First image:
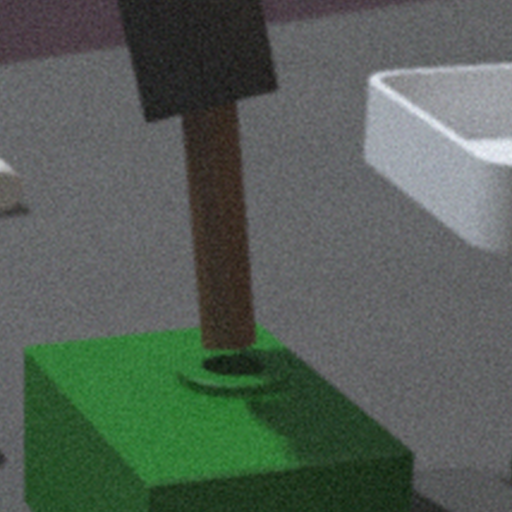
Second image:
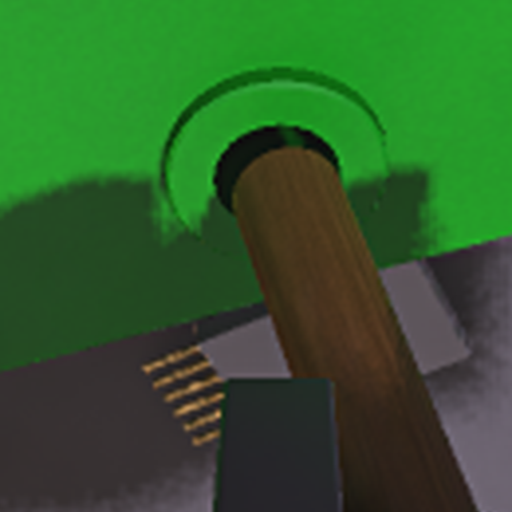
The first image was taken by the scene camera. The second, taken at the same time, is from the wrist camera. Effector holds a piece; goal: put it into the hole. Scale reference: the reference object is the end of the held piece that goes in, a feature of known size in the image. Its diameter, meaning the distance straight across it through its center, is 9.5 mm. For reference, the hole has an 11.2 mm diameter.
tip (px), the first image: (229, 343)
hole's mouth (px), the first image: (233, 365)
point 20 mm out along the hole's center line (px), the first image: (237, 253)
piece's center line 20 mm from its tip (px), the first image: (219, 229)
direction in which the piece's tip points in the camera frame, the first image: [0.12, 0.93, 0.34]
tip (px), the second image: (286, 196)
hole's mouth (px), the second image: (277, 177)
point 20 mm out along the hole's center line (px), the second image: (297, 326)
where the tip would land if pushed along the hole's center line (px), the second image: (282, 170)
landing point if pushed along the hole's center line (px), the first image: (228, 364)

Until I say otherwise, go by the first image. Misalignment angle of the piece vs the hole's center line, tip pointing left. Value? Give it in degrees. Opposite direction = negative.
-7

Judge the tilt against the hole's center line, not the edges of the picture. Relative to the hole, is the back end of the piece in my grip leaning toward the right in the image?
No

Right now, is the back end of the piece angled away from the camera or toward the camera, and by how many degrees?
Away from the camera, 6 degrees

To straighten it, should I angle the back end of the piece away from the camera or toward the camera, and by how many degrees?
Toward the camera, 6 degrees

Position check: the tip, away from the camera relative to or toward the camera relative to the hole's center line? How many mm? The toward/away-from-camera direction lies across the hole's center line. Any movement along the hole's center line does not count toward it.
0 mm

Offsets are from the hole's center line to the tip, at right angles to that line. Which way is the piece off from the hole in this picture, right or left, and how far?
Left, 1 mm

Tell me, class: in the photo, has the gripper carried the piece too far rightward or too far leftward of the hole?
It has carried it too far leftward.

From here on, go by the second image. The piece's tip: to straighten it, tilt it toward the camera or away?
Toward, by 5°.

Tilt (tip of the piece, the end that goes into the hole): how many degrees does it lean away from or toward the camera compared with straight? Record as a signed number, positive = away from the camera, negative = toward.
5°

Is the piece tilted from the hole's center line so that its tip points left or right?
left

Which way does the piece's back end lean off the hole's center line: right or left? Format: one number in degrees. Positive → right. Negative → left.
7
